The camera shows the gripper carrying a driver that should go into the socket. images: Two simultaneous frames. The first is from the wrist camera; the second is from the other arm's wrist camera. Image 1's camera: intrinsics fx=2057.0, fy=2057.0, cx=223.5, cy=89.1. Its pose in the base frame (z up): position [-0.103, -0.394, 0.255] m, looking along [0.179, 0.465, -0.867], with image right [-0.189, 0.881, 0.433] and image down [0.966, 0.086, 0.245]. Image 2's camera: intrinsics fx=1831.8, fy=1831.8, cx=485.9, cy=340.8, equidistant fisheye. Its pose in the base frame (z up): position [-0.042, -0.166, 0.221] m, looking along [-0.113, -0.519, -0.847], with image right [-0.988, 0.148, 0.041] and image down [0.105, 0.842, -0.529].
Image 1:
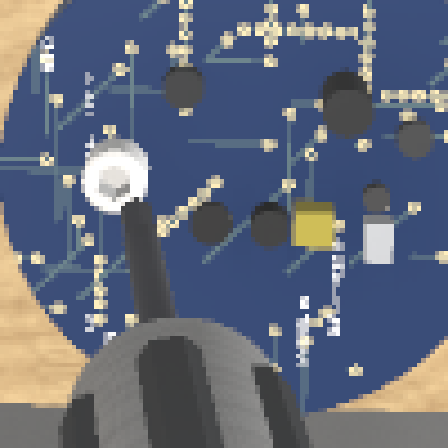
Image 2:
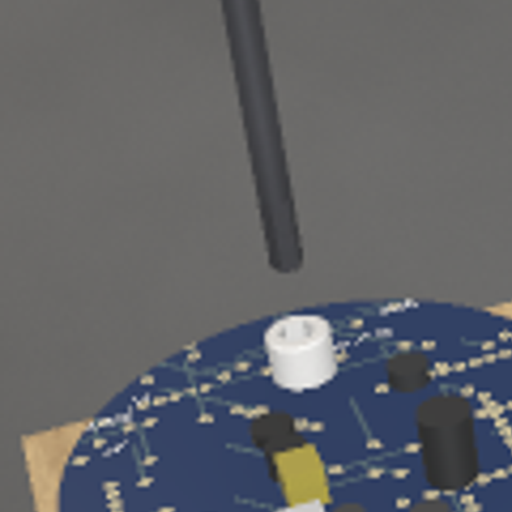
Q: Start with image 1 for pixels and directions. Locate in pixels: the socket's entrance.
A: [114, 182]
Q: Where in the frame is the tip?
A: [136, 212]
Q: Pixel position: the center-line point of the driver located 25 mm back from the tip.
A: [151, 289]
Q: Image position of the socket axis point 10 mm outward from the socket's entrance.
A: [108, 208]
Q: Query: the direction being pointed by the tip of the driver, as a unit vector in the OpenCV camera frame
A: [-0.10, -0.27, 0.96]
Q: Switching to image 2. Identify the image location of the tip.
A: [287, 264]
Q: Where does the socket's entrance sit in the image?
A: [296, 330]
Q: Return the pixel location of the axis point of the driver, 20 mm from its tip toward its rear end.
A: [261, 122]
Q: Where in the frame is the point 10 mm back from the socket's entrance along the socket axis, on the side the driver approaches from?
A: [282, 261]
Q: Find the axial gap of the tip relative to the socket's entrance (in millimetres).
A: 11.3
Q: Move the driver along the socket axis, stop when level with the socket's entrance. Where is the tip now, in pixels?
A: [303, 344]
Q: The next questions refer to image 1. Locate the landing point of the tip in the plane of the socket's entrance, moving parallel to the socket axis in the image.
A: [141, 183]
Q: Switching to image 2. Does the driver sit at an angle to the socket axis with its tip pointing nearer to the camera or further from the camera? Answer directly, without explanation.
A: further
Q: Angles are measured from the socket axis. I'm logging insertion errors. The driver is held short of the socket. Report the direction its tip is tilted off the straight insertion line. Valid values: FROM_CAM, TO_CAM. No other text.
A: FROM_CAM
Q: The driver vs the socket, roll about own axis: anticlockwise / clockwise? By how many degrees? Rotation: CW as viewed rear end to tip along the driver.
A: Unclear from this view: somewhere between 5 deg clockwise and 27 deg anticlockwise. I'd look again from closer, or from another side.
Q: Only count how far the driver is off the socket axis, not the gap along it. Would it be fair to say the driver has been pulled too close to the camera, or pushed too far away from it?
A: pulled
